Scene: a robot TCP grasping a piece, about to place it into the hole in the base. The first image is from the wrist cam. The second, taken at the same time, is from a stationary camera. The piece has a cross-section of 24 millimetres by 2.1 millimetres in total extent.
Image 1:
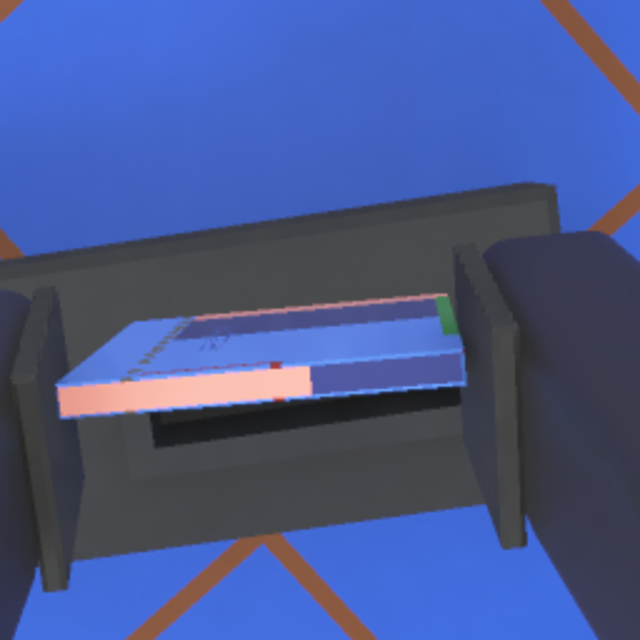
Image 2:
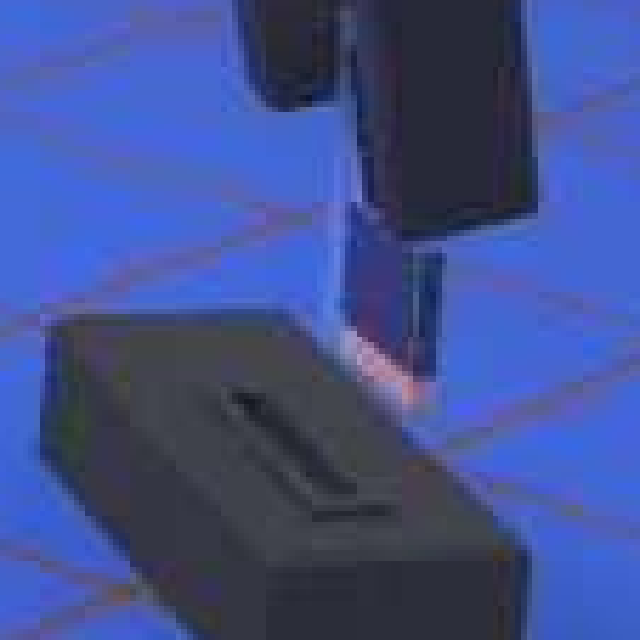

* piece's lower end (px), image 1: (289, 321)
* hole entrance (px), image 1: (306, 406)
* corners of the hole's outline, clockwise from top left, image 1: (148, 408), (459, 363), (465, 404), (154, 448)
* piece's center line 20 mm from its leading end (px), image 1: (271, 356)
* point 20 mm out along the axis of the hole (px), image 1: (316, 448)
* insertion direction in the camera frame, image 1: [0.03, -0.15, 0.99]
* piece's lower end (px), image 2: (376, 373)
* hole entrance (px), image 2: (293, 443)
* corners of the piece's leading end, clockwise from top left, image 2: (321, 337), (343, 336), (433, 411), (411, 412)
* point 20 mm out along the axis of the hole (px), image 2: (315, 242)
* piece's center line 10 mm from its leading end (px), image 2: (383, 270)
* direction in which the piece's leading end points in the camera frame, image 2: [-0.02, 0.96, 0.26]
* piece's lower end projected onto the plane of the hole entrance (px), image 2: (369, 437)
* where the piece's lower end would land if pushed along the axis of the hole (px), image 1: (287, 313)

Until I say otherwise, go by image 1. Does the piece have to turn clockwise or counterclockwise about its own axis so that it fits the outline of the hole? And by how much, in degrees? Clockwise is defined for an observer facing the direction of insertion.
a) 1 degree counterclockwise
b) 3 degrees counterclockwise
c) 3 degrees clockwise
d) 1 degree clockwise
b

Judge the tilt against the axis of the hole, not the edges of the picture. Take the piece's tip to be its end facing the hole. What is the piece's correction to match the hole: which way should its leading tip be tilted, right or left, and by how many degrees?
Left, 5 degrees

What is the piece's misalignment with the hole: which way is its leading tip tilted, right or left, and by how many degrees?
Right, 5 degrees

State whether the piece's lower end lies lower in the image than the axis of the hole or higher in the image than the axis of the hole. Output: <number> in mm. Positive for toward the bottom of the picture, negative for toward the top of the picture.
-8

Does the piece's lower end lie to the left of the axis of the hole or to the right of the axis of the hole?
left

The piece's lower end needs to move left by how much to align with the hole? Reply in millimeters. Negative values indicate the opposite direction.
-2

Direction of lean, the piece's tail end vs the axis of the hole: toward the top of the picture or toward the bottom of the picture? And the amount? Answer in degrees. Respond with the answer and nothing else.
1 degree down
